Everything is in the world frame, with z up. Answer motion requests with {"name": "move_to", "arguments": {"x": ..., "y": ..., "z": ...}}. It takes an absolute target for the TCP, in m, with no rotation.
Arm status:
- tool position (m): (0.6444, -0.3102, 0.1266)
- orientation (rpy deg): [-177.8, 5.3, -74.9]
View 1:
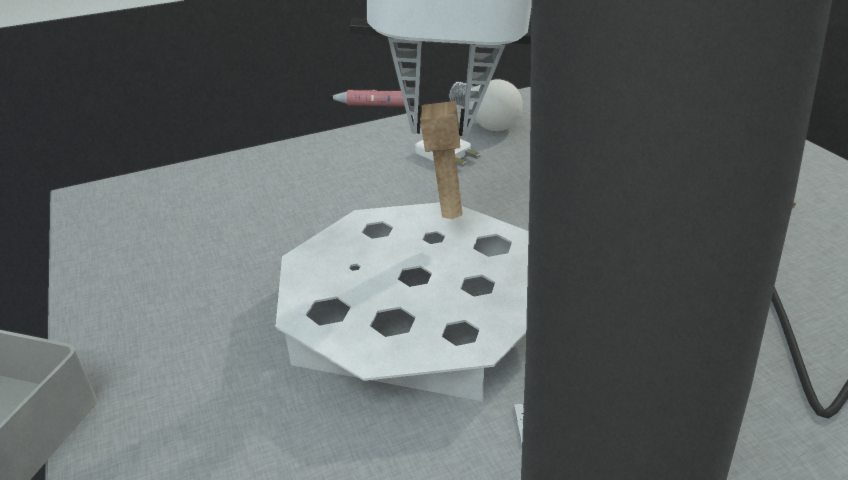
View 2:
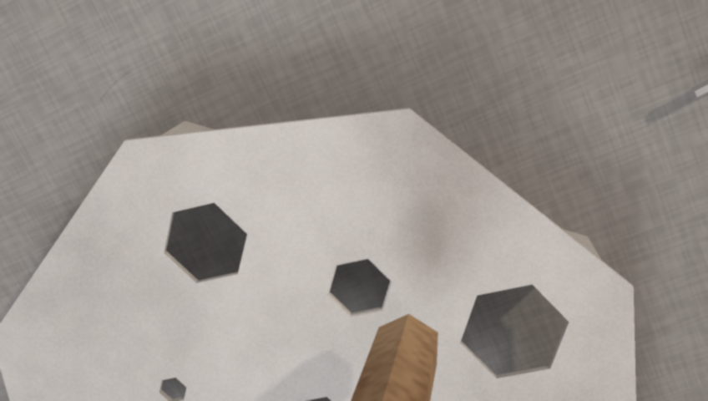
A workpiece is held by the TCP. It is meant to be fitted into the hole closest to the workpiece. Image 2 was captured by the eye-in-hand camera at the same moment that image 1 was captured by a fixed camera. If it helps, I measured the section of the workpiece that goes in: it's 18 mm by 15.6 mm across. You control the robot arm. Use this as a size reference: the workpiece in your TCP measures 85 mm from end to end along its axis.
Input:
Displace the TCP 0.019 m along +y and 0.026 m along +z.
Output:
{"name": "move_to", "arguments": {"x": 0.6444, "y": -0.2912, "z": 0.1526}}
